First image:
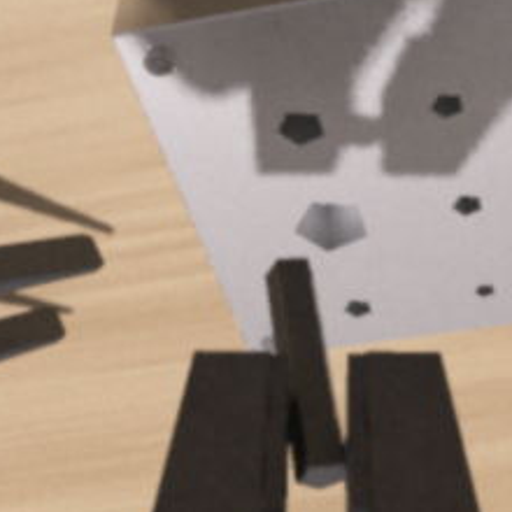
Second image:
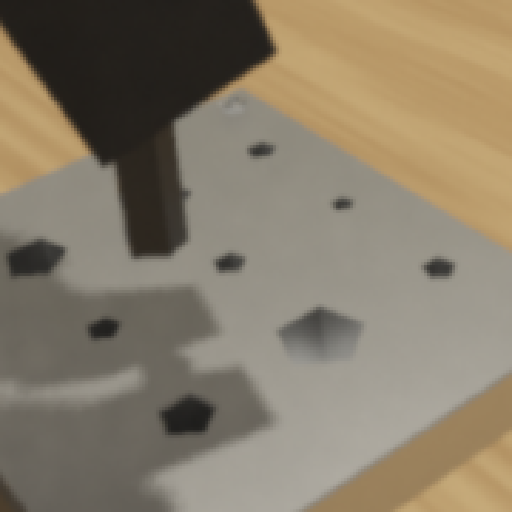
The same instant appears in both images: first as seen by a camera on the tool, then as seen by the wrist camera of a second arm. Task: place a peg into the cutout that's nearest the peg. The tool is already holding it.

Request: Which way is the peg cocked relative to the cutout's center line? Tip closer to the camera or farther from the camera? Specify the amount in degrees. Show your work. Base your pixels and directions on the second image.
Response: If it were straight, the peg would be seen about 55° from end-on
It's seen about 65° from end-on
Its back end leans 65 - 55 = 10° farther from the camera, so its tip points closer to the camera
=> Closer, 10°

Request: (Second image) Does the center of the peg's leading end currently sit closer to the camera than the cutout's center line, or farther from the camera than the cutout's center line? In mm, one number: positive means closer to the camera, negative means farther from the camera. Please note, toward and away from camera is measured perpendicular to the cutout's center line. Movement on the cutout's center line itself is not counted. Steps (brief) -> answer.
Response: The second image: tip at (155, 246), cutout at (187, 414)
The first image: tip at (289, 269), cutout at (300, 130)
Let g be the gap along the axis, d the offset away from the second image's camera, and s the offset to the right in the second image
s ≈ 1.4 mm
In the second image it looks 18.1 mm out along the axis: 0.71 g + 0.71 d - 0.01 s = 18.1
In the first image it looks -1.0 mm across the axis (right is positive): 0.99 d - 0.13 s = -1.0
Solving: g = 26.3 mm, d = -0.8 mm
=> 0.8

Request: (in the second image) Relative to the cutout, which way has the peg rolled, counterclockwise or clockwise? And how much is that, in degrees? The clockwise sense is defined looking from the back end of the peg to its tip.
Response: Clockwise, 2°
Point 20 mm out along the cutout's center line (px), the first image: (298, 227)
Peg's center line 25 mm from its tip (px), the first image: (317, 439)
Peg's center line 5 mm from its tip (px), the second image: (149, 201)
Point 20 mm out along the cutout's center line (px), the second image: (154, 292)
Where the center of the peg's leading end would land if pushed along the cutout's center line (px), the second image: (198, 416)
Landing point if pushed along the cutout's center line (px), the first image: (293, 136)

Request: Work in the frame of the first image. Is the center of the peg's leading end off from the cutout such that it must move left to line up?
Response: No

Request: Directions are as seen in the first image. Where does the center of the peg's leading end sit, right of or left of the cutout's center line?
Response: Left

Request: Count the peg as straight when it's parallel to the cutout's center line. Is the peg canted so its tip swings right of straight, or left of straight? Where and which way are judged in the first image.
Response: Left

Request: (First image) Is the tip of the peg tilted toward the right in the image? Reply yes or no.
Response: no

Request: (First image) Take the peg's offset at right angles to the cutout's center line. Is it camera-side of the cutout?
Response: No.

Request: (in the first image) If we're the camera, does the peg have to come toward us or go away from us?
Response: toward us
